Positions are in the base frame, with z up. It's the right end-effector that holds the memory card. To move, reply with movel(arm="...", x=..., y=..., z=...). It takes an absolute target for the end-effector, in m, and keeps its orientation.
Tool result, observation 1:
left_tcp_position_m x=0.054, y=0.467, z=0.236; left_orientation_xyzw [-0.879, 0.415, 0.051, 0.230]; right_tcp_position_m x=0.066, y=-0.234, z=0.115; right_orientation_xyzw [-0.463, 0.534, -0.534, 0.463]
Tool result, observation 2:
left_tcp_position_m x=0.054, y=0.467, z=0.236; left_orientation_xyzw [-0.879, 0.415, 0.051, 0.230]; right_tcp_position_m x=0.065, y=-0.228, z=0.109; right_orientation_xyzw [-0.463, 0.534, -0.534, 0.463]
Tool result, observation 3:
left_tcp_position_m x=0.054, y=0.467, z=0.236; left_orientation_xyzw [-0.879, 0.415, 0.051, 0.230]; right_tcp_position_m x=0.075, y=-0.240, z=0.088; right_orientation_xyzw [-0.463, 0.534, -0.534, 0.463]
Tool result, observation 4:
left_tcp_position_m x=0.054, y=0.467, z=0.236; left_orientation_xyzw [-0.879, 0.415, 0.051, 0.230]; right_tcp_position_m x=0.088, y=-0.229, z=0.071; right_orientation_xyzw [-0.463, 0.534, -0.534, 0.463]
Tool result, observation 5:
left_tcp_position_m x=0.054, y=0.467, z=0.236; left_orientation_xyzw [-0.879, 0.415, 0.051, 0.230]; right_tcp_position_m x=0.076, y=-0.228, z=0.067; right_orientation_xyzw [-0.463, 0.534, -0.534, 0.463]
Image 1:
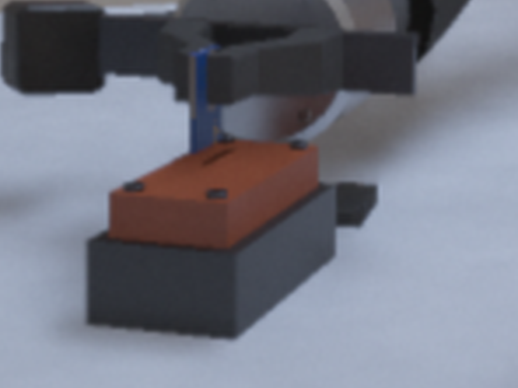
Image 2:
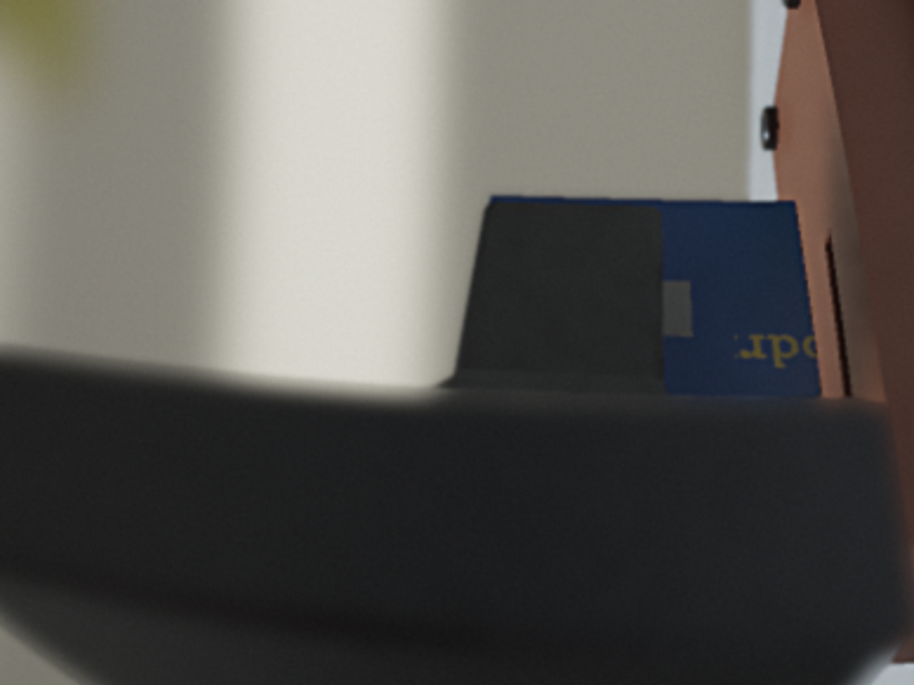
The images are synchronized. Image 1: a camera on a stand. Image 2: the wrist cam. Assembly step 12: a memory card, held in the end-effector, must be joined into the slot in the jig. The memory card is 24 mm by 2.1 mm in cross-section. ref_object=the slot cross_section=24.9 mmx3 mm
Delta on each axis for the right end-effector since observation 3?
x=0.001, y=0.012, z=-0.021

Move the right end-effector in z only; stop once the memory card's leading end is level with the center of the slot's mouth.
movel(arm="right", x=0.076, y=-0.228, z=0.063)

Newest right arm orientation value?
[-0.463, 0.534, -0.534, 0.463]

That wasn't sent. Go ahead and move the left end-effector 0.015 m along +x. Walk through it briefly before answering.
Now at x=0.054, y=0.467, z=0.236
Move by x=0.015, y=0.000, z=0.000
x: 0.054 + 0.015 = 0.069
y: 0.467 + 0.000 = 0.467
z: 0.236 + 0.000 = 0.236
Answer: movel(arm="left", x=0.069, y=0.467, z=0.236)
